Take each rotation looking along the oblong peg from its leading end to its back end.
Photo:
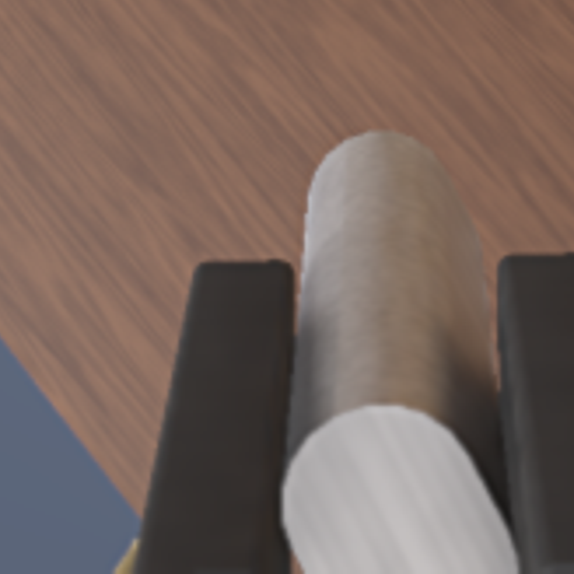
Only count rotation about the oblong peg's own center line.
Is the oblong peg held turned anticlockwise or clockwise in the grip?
clockwise
